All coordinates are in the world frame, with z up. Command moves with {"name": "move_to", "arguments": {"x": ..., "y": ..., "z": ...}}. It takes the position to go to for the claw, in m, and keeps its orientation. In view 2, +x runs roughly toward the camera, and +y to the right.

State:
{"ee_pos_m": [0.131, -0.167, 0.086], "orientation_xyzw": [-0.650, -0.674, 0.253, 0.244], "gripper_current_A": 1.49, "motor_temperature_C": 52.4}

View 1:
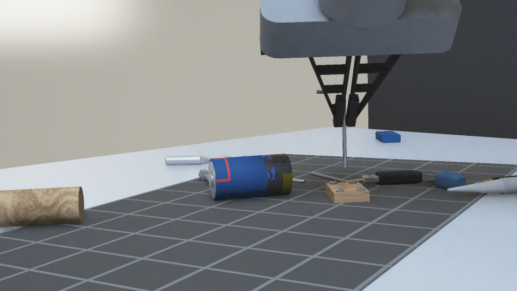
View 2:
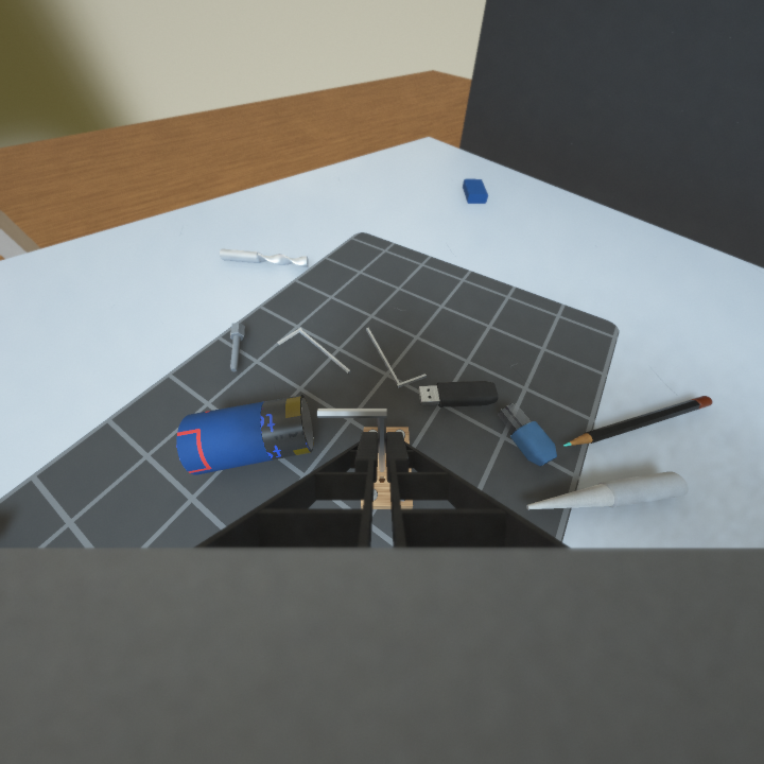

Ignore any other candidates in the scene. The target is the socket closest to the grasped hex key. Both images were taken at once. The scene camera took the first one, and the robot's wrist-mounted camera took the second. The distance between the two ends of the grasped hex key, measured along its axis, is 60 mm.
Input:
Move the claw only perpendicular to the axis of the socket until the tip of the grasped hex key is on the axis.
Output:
{"name": "move_to", "arguments": {"x": 0.131, "y": -0.167, "z": 0.086}}
